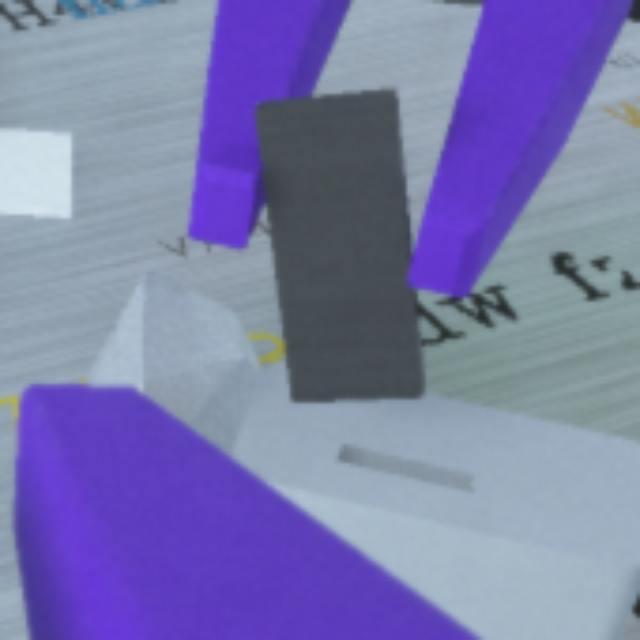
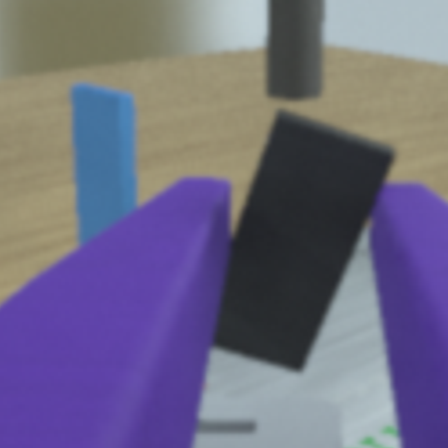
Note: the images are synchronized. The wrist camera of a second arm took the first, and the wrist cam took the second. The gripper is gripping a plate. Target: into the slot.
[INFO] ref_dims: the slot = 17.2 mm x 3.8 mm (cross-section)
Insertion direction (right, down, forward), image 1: [-0.06, 0.75, 0.66]
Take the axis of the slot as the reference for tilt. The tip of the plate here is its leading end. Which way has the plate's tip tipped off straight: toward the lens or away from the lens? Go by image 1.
Toward the lens, by 11°.
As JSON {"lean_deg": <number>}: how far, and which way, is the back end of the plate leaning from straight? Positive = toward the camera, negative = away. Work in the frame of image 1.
{"lean_deg": -11}
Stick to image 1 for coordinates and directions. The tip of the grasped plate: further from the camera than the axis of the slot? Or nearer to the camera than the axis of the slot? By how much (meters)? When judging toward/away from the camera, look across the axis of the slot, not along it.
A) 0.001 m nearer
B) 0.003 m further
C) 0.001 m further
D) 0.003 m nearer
D
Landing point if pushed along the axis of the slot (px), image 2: [250, 418]
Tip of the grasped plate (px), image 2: [250, 354]
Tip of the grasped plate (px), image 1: [358, 396]
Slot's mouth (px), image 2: [199, 426]
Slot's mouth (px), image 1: [406, 467]
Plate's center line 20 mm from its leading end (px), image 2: [292, 244]
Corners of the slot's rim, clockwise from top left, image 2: [145, 418], [256, 421], [255, 434], [141, 430]
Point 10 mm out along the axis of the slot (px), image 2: [196, 368]
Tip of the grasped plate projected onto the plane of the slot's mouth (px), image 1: [342, 466]
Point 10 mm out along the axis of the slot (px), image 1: [421, 405]
